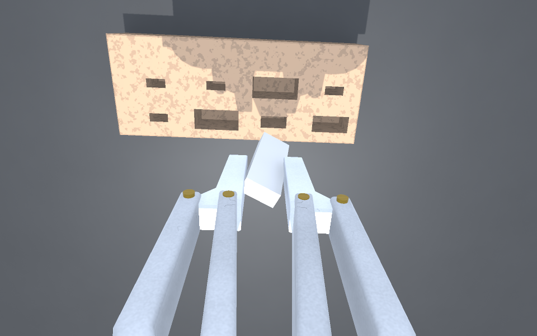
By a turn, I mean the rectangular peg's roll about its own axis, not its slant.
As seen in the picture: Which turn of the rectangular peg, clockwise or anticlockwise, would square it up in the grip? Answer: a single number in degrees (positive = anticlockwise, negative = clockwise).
25
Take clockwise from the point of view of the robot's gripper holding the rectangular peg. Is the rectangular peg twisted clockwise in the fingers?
Yes
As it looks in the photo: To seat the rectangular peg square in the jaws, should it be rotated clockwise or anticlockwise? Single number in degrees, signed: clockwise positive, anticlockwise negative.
-25
